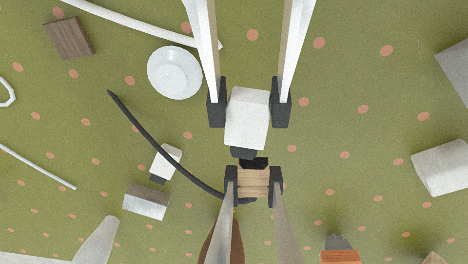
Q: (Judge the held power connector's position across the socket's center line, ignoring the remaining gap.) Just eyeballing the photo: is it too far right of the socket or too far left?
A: It's too far left.
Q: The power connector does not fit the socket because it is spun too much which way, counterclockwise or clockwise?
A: clockwise
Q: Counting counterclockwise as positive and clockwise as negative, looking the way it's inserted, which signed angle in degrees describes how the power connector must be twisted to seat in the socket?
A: 6°
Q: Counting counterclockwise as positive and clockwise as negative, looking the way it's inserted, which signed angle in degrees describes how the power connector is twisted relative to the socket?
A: -6°
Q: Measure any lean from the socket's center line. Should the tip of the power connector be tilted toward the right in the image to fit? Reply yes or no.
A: yes
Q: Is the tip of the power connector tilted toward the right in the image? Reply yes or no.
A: no
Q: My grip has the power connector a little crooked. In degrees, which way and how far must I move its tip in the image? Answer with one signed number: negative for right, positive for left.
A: -5°
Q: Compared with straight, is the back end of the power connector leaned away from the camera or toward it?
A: Toward the camera
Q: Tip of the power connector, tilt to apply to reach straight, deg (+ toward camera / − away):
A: 14°
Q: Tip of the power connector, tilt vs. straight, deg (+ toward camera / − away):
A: -14°
